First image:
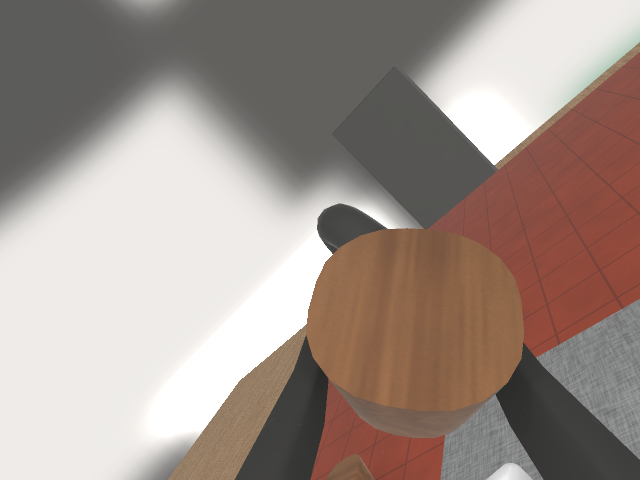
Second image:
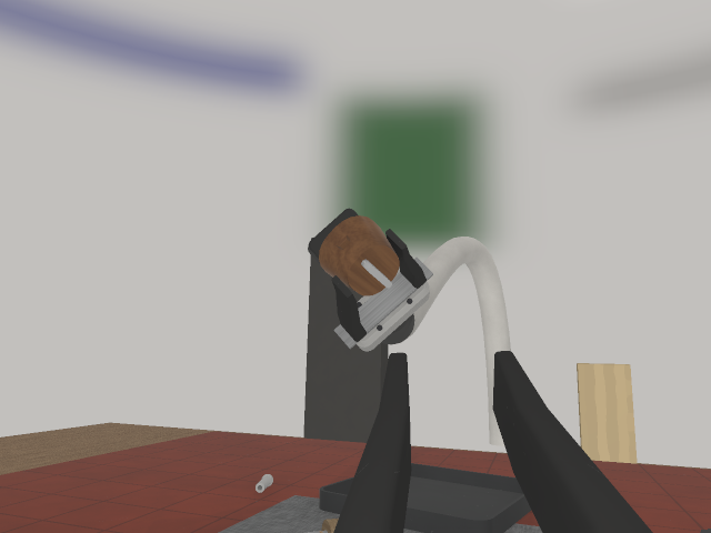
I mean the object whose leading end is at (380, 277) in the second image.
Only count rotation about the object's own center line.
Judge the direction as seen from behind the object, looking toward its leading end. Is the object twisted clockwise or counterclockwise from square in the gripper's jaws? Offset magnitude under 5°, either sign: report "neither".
Clockwise
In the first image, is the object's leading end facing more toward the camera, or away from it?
Away
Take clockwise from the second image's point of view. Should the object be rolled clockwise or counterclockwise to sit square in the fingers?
Clockwise
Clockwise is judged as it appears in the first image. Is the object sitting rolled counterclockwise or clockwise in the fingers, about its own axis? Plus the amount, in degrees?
Clockwise, 10.1°
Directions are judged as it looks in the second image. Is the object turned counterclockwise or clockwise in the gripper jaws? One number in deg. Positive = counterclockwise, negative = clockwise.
10.1
